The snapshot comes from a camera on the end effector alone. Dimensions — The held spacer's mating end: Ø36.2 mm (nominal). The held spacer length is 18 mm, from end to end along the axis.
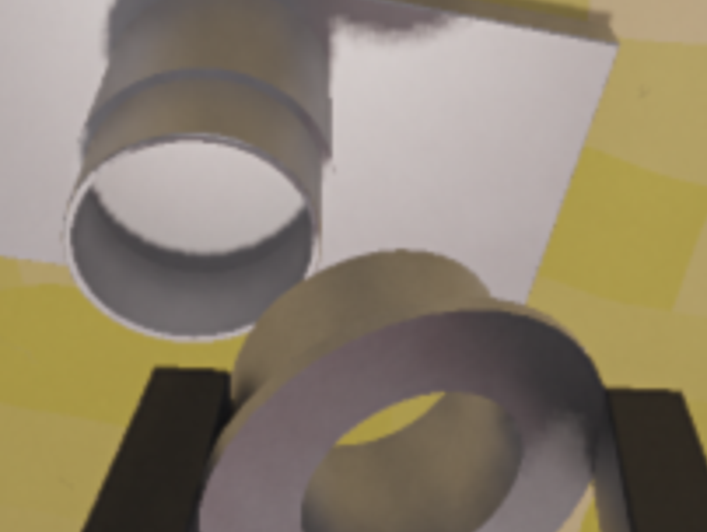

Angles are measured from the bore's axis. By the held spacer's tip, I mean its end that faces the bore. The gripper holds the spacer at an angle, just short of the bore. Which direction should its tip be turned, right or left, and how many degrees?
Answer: Right, 14 degrees

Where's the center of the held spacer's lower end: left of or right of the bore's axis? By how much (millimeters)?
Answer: Right, 26 mm

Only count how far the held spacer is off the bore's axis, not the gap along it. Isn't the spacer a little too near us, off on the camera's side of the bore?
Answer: Yes

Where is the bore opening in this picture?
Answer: (193, 243)

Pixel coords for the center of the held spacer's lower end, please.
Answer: (369, 365)

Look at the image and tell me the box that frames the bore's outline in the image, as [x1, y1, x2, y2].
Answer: [70, 142, 313, 336]

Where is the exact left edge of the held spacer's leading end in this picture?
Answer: (229, 390)

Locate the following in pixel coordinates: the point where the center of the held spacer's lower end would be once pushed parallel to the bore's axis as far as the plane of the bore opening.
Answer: (359, 209)

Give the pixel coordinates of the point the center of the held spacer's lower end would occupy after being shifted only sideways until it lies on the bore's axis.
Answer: (165, 408)
